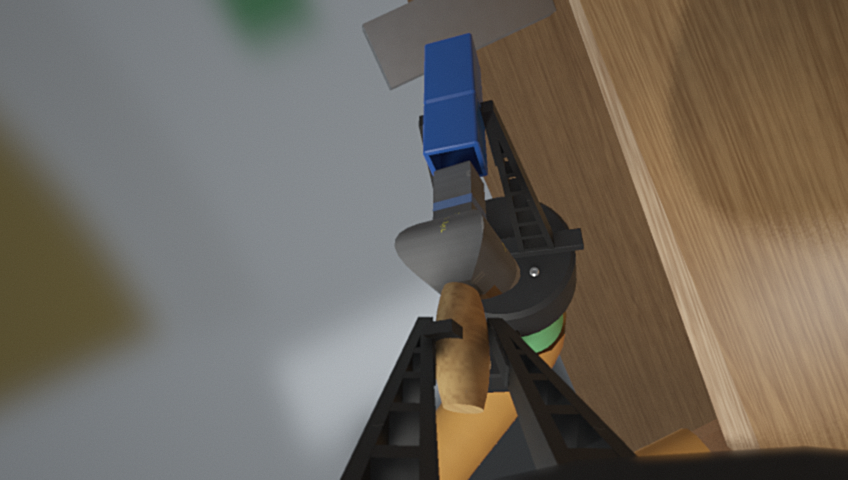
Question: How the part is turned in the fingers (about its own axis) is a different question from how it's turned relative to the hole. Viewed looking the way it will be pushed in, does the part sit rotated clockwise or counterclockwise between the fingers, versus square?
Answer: counterclockwise
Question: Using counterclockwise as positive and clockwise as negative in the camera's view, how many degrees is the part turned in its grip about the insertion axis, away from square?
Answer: +27.9°
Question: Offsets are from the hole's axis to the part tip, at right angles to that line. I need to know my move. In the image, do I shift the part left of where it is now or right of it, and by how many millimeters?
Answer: Left of it, 1 mm
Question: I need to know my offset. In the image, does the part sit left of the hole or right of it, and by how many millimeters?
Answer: Right of it, 1 mm
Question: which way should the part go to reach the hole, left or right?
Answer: left
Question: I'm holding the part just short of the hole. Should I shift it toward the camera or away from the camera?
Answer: I should shift it toward the camera.
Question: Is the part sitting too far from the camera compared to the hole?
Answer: Yes
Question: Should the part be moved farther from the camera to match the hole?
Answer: No
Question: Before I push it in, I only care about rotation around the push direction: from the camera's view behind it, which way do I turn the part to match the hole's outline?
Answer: Clockwise
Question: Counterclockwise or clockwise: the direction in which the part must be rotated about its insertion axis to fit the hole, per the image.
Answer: clockwise
